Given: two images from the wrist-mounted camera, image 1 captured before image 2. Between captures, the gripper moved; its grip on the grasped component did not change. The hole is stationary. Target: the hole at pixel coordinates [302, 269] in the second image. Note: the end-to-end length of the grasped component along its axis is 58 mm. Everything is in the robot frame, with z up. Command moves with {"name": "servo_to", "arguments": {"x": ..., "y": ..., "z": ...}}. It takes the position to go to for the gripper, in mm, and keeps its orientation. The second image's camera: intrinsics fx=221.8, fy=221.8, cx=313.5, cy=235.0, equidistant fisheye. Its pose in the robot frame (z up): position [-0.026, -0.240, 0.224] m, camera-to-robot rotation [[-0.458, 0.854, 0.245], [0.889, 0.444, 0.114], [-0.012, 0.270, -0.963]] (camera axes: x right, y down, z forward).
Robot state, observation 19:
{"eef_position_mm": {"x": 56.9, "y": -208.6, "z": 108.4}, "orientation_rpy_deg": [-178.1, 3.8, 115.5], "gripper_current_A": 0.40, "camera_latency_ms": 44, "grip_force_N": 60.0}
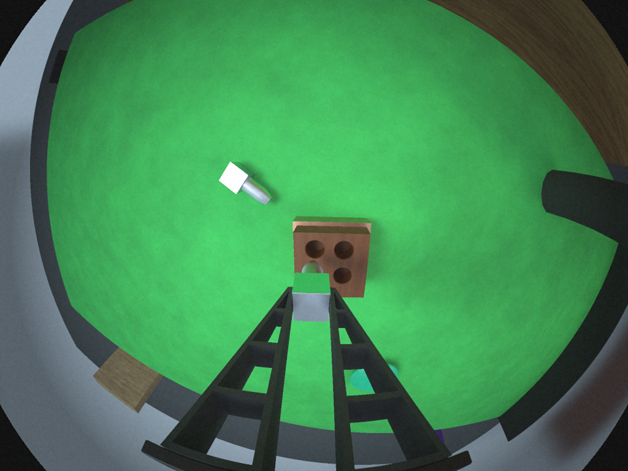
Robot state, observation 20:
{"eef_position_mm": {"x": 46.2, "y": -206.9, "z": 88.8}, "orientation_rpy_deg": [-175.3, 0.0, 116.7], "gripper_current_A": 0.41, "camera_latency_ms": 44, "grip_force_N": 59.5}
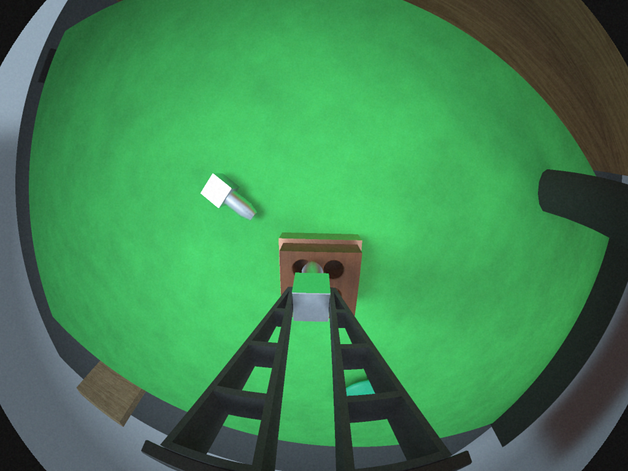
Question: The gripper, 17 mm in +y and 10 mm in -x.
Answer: {"name": "servo_to", "arguments": {"x": 36.2, "y": -189.9, "z": 88.8}}
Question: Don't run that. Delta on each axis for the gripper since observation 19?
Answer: {"x": -10.7, "y": 1.7, "z": -19.6}
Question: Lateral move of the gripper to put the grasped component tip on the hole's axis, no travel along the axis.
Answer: {"name": "servo_to", "arguments": {"x": 54.0, "y": -212.9, "z": 88.8}}
